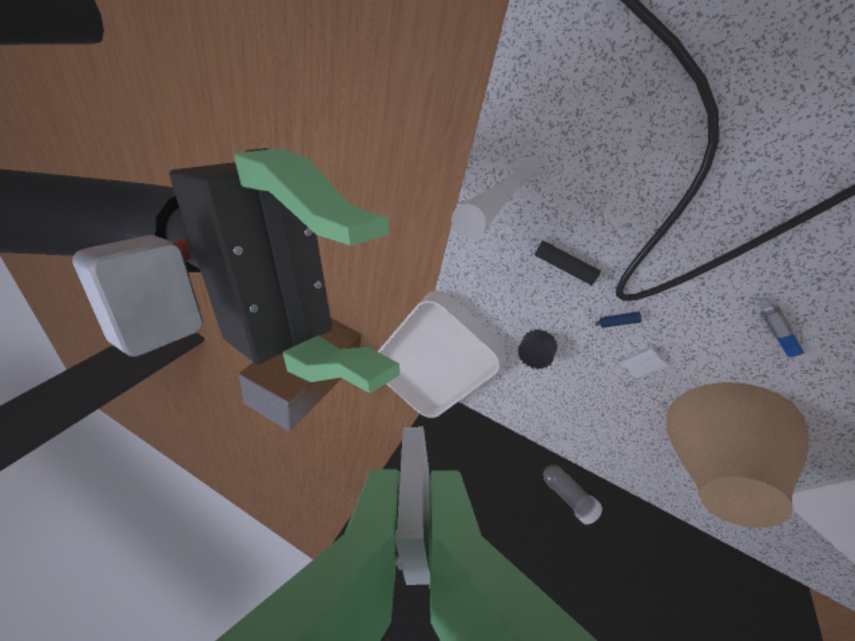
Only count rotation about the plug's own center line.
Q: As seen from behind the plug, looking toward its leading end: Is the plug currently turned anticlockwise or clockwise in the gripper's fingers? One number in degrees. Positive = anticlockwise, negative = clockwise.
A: 6
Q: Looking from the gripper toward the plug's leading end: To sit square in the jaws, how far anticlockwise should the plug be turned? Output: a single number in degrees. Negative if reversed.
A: -6
